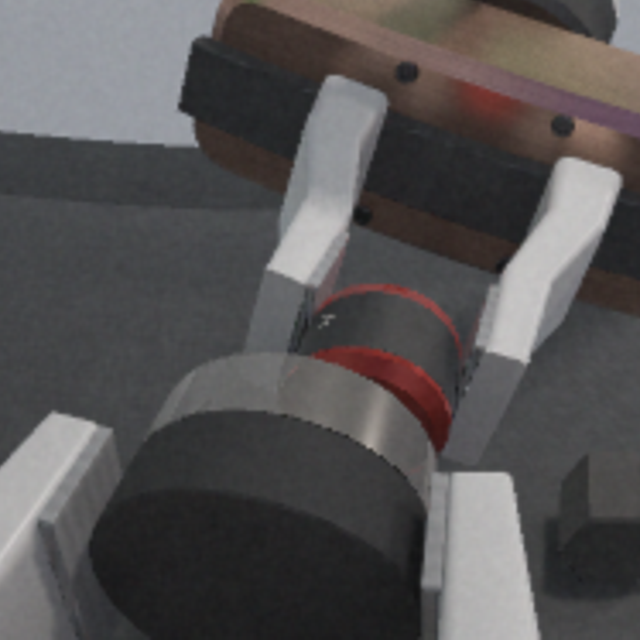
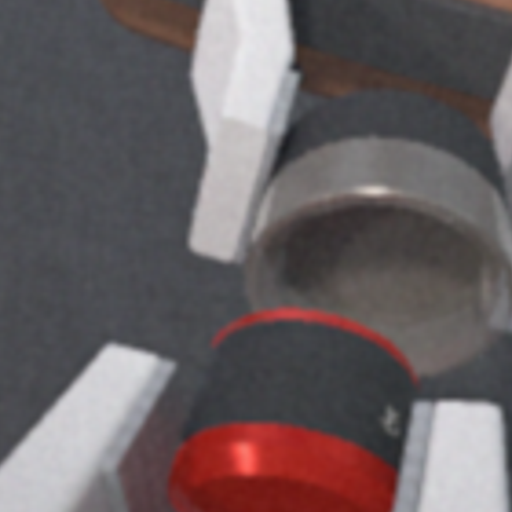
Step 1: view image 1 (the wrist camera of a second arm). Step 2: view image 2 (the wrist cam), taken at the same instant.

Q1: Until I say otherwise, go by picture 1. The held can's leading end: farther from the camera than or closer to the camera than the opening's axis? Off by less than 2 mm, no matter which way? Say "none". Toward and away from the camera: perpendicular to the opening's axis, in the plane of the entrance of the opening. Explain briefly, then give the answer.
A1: Picture 1: leading end at [360, 428], opening at [296, 457]
Picture 2: leading end at [315, 369], opening at [380, 296]
Let g be the gap along the axis, d the offset away from picture 1's camera, and s the offset to the right in picture 1
s ≈ 6.6 mm
In picture 1 it looks 6.3 mm out along the axis: 0.69 g - 0.72 d + 0.03 s = 6.3
In picture 2 it looks 9.4 mm out along the axis: 0.67 g + 0.74 d - 0.01 s = 9.4
Solving: g = 11.4 mm, d = 2.5 mm
Answer: farther
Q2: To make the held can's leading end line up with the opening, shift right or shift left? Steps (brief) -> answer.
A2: Leading end at [360, 428], opening at [296, 457]
Gap along the axis ≈ 11.4 mm
Pushed straight in, it lands at [348, 484]
Its miss has a component of 57.2 px right
Scale that way ≈ 8.63 px/mm
Offset = 57.2 / 8.63 = 6.6 mm
Answer: left
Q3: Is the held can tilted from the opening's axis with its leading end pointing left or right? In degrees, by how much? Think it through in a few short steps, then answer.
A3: Leading end at [360, 428]
20 mm back along its center line: [382, 349]
If it were straight, that would be at [377, 347]
The difference has a component of 5.2 px right
At about 6.77 px/mm, that's 5.2 / 6.77 = 0.8 mm
Its back end leans asin(0.8 / 20) = 2° that way, so its leading end points left
Answer: left, 2 degrees
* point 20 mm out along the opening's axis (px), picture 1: [324, 366]
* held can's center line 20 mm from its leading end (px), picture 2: [289, 507]
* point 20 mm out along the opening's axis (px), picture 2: [373, 417]
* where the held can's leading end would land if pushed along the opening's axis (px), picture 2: [324, 304]
